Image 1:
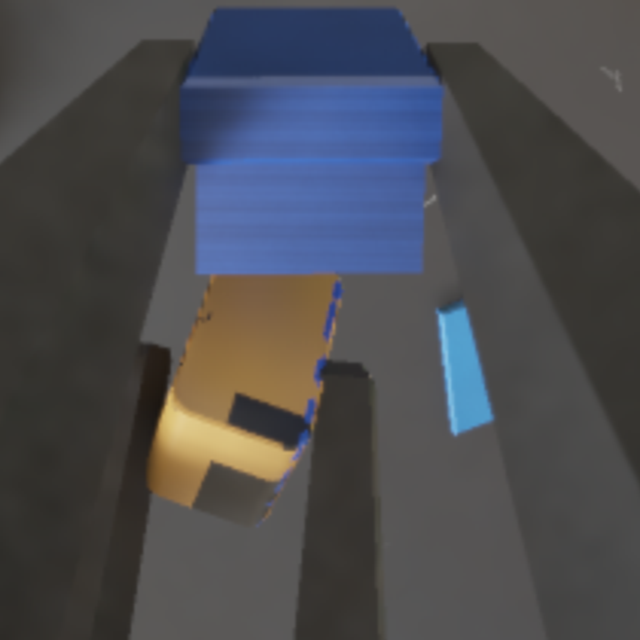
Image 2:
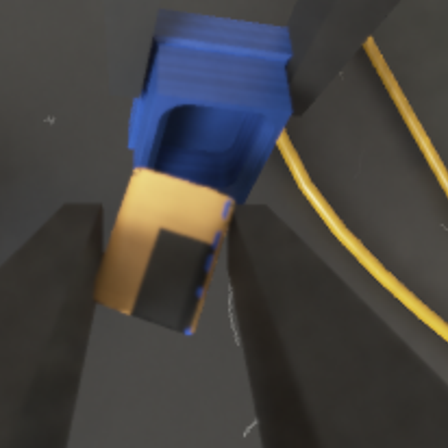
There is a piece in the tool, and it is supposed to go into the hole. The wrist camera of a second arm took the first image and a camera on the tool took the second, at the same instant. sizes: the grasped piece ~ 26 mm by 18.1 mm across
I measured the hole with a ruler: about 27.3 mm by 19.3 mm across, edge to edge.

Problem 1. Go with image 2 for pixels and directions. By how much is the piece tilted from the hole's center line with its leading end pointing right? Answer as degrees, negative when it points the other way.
+20

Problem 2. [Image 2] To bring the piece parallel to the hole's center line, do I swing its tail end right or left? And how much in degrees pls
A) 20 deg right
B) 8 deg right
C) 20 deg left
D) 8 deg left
A

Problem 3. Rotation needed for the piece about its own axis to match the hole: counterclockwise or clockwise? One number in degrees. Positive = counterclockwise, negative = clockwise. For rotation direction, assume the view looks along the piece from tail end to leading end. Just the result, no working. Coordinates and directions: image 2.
-10

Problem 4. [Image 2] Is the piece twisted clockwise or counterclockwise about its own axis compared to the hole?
Counterclockwise

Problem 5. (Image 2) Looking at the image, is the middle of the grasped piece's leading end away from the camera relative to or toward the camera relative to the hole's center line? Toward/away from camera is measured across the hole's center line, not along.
Toward

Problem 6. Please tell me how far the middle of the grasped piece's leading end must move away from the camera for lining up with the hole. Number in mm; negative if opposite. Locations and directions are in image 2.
+8

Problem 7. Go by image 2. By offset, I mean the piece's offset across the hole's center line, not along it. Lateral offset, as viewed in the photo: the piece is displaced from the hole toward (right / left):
Left

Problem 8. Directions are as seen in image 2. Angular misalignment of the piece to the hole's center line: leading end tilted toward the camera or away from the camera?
Toward

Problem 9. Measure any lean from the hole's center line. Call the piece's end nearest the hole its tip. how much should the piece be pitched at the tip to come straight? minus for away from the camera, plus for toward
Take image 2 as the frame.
-24°

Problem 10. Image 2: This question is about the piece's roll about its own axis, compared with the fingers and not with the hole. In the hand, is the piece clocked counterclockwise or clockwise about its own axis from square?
Counterclockwise

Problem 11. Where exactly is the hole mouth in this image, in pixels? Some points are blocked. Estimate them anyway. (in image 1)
[307, 207]

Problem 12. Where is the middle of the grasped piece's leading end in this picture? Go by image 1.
[264, 332]

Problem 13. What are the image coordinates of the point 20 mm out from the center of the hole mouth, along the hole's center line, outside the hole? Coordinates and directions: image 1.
[306, 341]

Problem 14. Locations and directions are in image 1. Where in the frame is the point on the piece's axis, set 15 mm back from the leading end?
[240, 388]

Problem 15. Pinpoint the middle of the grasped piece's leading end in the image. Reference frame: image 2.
[186, 193]

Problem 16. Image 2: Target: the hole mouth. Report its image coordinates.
[205, 157]

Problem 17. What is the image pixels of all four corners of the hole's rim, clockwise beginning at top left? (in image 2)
[172, 109], [269, 121], [232, 196], [149, 188]

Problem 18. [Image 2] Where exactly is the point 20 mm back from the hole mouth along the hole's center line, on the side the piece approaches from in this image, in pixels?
[209, 240]

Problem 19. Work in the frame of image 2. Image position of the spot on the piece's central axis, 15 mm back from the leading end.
[160, 271]

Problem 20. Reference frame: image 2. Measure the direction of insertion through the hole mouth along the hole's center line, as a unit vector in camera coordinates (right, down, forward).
[0.00, -0.79, 0.62]

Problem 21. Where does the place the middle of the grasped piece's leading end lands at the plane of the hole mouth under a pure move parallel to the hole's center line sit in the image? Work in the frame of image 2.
[185, 134]

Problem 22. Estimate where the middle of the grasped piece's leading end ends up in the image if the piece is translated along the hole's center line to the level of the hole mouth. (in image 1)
[264, 230]
